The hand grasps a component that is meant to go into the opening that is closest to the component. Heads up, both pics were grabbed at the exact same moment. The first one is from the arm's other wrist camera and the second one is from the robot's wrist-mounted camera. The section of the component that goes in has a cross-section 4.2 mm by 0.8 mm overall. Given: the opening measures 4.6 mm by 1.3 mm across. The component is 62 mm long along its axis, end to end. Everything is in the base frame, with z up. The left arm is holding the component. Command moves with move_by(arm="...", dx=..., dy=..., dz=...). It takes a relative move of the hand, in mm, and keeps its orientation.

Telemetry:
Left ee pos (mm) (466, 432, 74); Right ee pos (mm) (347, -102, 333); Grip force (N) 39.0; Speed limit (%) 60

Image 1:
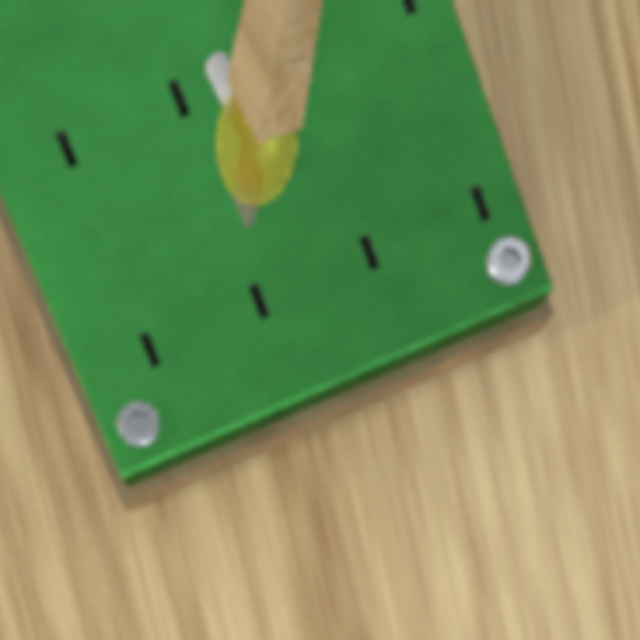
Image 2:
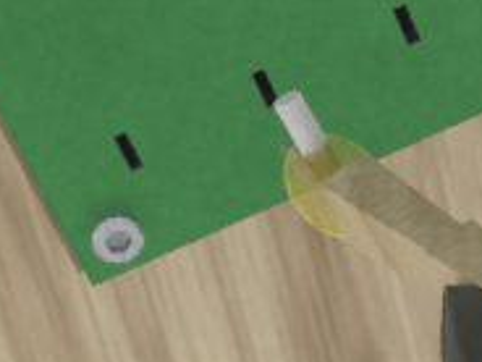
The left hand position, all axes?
(466, 432, 74)

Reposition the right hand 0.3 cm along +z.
move_by(arm="right", dx=0, dy=0, dz=3)
